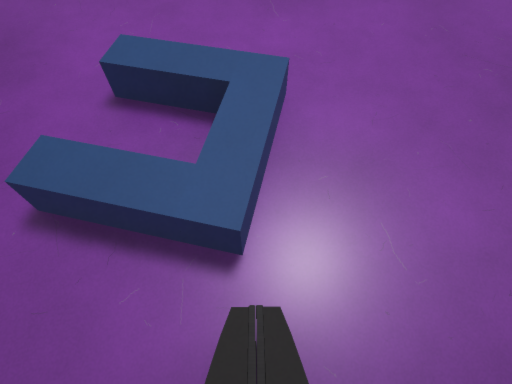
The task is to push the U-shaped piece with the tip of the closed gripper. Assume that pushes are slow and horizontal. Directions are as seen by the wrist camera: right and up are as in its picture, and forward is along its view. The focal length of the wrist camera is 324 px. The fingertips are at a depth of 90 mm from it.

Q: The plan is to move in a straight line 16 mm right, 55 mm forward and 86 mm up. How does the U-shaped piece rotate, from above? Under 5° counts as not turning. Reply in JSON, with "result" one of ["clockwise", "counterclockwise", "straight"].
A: {"result": "straight"}
